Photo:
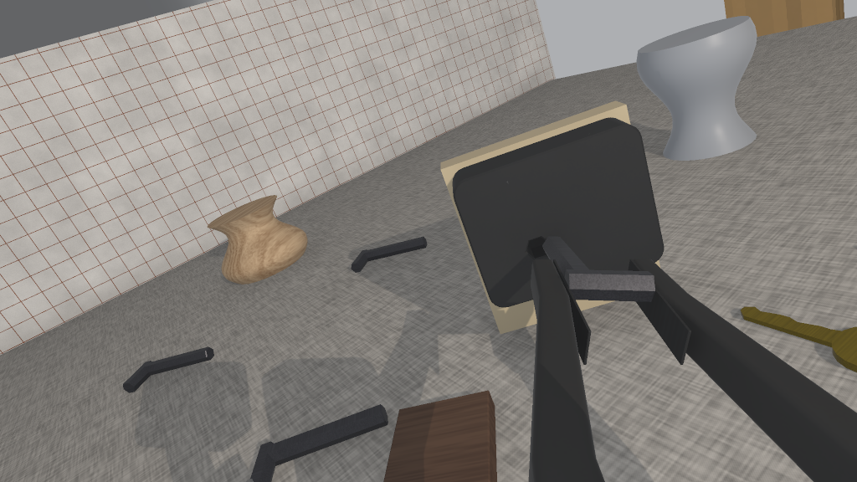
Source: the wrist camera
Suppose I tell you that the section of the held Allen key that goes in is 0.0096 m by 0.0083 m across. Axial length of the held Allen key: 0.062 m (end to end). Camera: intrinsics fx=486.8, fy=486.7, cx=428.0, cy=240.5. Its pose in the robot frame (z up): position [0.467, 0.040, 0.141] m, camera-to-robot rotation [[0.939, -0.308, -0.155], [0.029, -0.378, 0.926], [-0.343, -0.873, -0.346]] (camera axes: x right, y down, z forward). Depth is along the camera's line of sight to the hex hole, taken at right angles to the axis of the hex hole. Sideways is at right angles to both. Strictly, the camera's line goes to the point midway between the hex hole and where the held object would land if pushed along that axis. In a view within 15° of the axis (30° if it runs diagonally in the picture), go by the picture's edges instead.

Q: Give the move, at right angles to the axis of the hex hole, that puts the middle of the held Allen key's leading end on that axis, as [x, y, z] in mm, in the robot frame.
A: [-6.1, 0.0, -0.3]

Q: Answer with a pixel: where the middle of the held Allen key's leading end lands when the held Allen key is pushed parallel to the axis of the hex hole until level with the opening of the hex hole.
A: (551, 243)

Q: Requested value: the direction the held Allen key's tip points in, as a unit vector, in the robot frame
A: [0.00, 0.98, -0.19]

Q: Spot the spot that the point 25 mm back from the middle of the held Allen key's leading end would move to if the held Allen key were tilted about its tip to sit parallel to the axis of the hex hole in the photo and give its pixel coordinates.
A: (567, 271)

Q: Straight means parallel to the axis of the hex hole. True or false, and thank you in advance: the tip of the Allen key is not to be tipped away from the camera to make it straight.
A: True

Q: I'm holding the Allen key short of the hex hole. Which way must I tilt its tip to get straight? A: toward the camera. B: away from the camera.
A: A

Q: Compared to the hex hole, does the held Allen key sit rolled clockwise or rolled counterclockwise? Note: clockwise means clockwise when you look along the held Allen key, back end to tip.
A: clockwise

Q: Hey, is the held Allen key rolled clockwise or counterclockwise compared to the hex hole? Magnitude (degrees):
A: 19 degrees clockwise

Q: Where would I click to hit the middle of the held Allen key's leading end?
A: (553, 245)

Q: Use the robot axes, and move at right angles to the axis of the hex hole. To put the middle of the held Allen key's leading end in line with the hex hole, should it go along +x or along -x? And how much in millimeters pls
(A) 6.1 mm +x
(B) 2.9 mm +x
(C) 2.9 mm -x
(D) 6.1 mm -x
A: D

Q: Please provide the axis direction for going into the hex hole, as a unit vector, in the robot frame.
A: [0.00, 1.00, 0.00]

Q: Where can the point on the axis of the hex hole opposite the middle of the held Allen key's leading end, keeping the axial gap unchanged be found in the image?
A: (539, 250)

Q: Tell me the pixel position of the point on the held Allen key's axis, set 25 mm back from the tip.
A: (563, 259)

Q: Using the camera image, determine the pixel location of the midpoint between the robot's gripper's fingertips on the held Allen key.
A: (590, 273)

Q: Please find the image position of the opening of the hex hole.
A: (538, 248)

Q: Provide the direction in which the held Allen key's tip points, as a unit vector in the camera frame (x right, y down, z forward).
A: [0.09, -0.20, 0.98]
